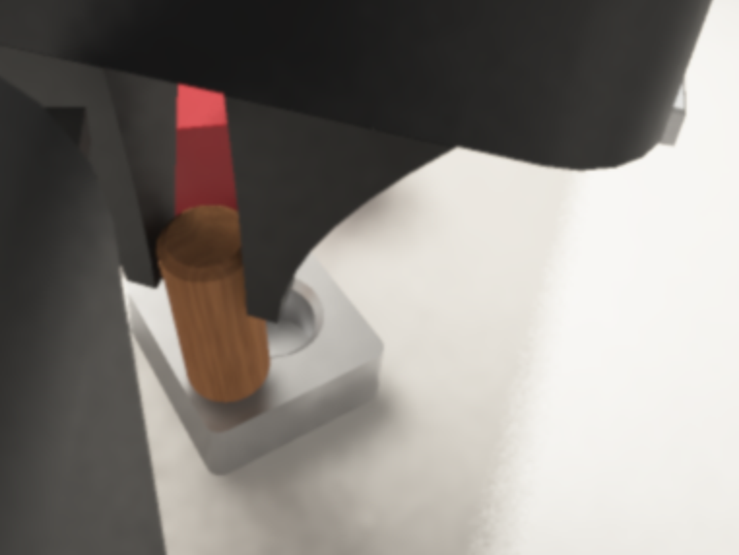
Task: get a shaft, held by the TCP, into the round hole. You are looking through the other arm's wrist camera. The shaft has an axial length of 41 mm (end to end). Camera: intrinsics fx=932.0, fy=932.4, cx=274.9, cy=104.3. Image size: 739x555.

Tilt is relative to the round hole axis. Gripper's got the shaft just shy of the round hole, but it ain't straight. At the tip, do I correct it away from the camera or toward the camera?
Toward
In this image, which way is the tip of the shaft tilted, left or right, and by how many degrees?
Right, 5 degrees
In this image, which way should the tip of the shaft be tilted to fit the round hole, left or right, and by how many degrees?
Left, 5 degrees
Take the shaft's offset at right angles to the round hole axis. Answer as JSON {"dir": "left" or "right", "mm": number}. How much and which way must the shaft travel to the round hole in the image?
{"dir": "right", "mm": 8.7}
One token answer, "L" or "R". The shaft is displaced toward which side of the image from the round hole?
L
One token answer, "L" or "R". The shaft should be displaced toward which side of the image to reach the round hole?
R
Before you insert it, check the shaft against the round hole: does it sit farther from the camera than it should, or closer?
Closer
